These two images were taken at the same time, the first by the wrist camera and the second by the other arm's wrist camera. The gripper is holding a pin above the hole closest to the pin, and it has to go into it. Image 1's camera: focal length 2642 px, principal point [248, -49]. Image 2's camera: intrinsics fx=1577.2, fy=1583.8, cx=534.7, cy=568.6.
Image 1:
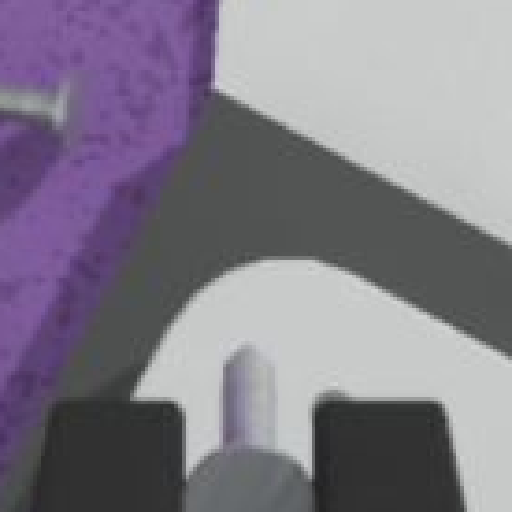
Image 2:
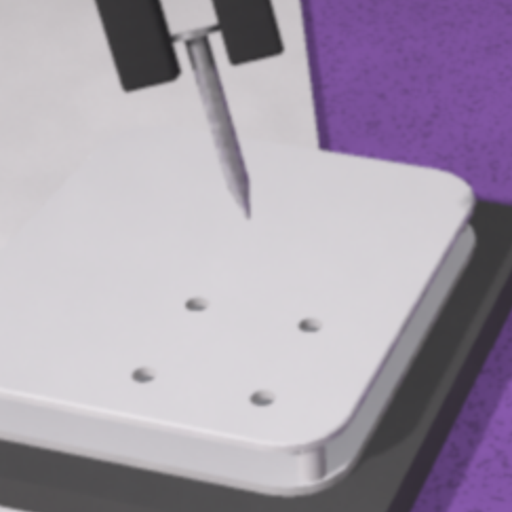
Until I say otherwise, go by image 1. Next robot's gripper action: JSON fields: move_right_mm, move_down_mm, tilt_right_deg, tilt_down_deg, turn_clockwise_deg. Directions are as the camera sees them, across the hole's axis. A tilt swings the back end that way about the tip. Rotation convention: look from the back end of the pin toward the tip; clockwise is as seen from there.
{"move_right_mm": 1.1, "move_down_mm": 3.1, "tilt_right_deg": -9, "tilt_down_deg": -24, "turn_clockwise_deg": 0}
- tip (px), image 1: [248, 347]
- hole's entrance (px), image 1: [334, 416]
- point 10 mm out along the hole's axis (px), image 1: [317, 410]
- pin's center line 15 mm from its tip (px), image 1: [248, 426]
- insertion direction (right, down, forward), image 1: [0.16, 0.22, 0.96]
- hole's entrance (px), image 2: [262, 398]
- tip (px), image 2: [248, 219]
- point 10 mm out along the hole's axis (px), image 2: [256, 350]
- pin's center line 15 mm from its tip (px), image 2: [220, 121]
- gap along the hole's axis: 3.7 cm
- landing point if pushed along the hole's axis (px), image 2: [271, 408]
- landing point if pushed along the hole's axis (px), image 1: [320, 378]

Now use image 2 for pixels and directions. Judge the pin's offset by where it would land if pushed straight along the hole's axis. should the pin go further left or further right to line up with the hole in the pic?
further left

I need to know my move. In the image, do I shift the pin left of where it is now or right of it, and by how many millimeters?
Left of it, 1 mm
